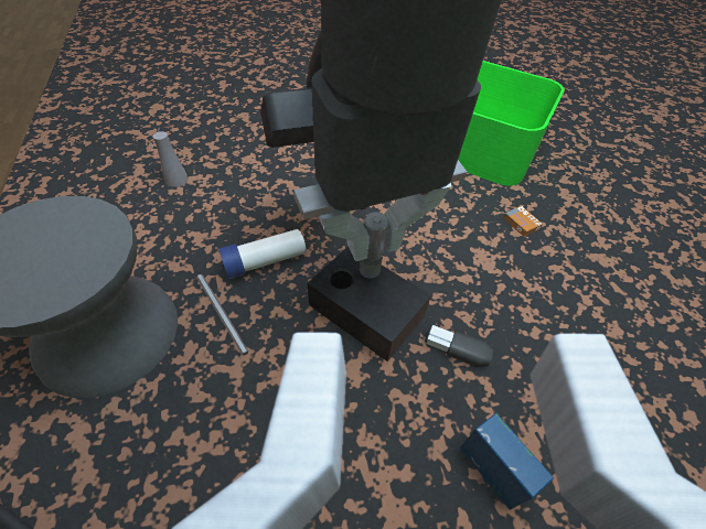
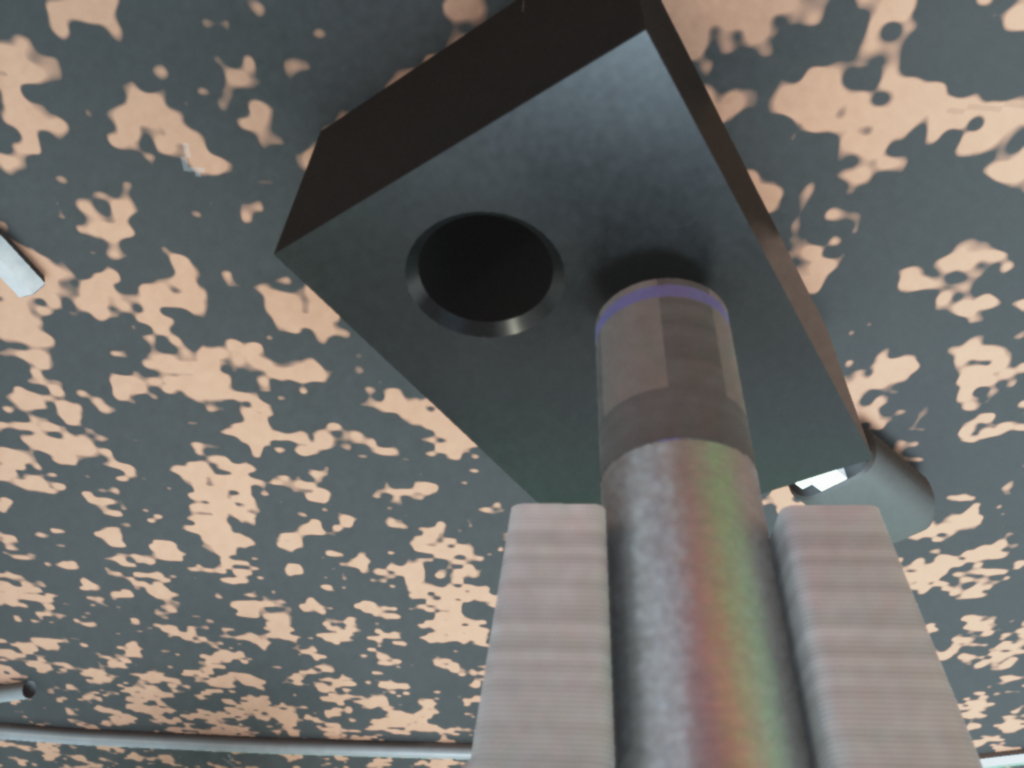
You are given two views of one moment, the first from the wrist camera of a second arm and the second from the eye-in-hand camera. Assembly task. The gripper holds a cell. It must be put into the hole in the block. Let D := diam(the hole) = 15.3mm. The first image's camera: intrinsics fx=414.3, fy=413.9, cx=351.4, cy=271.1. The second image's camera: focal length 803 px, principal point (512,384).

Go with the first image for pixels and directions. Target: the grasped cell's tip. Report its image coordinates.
(369,269)

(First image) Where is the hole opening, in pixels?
(341,278)

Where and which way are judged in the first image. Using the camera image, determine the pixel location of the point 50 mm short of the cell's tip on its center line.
(376,220)

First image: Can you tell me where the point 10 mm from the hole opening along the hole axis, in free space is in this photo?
(341,269)

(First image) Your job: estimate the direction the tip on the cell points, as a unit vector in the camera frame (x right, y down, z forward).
[-0.04, 0.57, 0.82]

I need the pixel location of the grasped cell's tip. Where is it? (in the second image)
(660,324)

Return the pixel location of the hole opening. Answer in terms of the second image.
(485,279)

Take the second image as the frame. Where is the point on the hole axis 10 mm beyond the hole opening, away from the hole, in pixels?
(480,340)

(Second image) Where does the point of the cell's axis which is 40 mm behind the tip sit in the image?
(701,696)

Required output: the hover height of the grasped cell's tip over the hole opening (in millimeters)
4.9 mm

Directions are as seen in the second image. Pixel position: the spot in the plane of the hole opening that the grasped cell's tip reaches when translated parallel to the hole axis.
(656,295)

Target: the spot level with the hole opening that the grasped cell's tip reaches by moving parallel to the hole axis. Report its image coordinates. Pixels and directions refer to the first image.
(369,274)

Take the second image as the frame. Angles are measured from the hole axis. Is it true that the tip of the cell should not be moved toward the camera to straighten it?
Yes

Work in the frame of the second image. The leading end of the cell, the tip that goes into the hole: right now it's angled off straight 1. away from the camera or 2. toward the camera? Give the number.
2

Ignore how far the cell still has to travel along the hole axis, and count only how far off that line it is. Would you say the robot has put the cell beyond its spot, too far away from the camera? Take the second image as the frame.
Yes

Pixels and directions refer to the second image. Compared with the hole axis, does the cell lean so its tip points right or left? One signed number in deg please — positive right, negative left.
1
